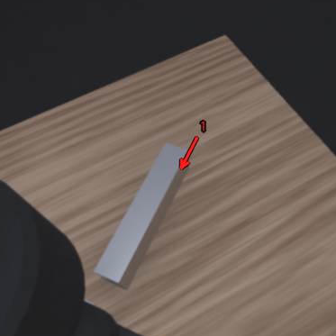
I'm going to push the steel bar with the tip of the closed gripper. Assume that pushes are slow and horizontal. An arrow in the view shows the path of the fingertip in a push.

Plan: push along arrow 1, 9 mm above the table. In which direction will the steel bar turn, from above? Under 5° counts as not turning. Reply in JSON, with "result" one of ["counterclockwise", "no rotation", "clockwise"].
{"result": "no rotation"}
